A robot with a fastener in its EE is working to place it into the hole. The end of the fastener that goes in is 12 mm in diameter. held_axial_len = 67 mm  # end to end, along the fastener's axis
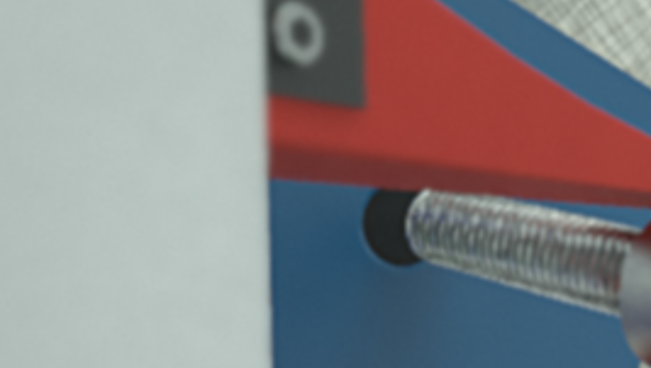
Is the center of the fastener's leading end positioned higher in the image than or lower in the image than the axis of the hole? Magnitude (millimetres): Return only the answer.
Lower, 0.1 mm
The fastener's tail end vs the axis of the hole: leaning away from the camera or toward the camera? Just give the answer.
Away
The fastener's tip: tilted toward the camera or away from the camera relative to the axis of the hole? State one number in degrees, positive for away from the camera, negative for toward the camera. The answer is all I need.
-7.3
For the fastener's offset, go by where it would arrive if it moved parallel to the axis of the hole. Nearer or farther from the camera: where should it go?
nearer
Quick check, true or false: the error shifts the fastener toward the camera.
False
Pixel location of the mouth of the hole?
(406, 224)
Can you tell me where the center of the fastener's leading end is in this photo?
(437, 224)
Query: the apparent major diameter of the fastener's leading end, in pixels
75 px
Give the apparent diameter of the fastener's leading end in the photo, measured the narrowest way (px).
64 px
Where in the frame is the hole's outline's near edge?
(364, 225)
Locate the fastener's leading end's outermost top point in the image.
(439, 186)
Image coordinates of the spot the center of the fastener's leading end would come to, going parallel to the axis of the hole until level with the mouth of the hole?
(415, 224)
